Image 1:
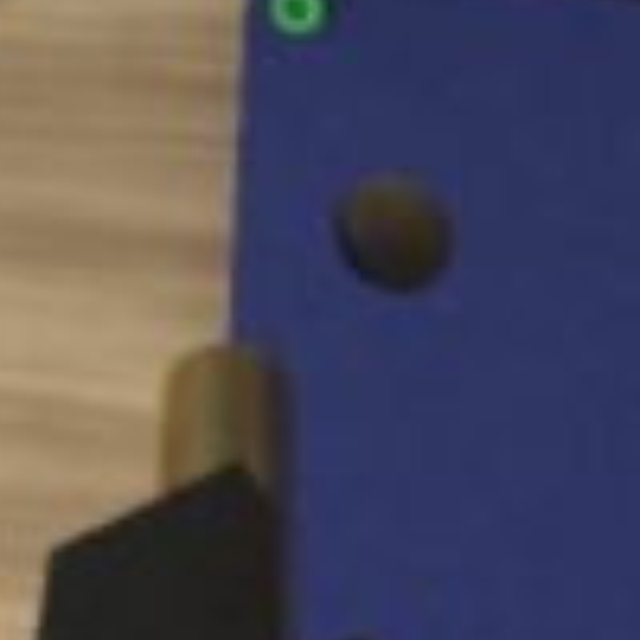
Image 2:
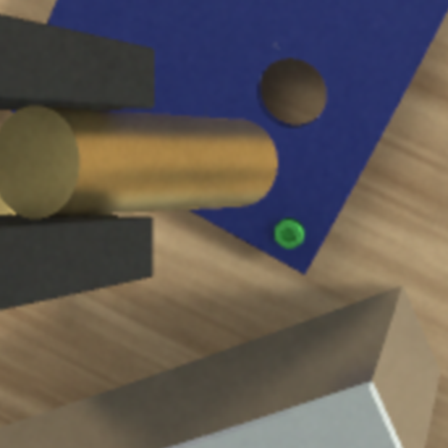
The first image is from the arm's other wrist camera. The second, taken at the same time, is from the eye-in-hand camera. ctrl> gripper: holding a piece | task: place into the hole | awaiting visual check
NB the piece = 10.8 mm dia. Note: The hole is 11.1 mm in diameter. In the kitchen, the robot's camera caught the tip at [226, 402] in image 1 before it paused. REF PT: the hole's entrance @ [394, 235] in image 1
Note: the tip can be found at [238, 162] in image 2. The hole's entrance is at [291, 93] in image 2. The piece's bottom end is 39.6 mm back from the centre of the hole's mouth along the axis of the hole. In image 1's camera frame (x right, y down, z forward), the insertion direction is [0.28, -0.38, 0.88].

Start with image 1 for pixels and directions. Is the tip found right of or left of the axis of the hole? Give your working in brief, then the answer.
Tip at [226, 402], hole at [394, 235]
Gap along the axis ≈ 39.6 mm
Pushed straight in, it lands at [381, 232]
Its miss has a component of 12.7 px left
Scale that way ≈ 10.64 px/mm
Offset = 12.7 / 10.64 = 1.2 mm
=> Left
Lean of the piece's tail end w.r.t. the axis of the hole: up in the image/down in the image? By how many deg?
Down, 7°
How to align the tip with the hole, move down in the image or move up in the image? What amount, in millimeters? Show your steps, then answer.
Tip at [226, 402], hole at [394, 235]
Gap along the axis ≈ 39.6 mm
Pushed straight in, it lands at [381, 232]
Its miss has a component of 1.2 px up in the image
Scale that way ≈ 10.41 px/mm
Offset = 1.2 / 10.41 = 0.1 mm
=> Down, 0.1 mm
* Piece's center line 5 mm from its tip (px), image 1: [226, 436]
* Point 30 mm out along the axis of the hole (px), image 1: [282, 359]
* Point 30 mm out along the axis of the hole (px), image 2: [247, 139]
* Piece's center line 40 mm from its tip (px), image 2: [40, 162]
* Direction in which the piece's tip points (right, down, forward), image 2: [0.59, -0.01, 0.81]
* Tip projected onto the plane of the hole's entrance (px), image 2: [298, 97]
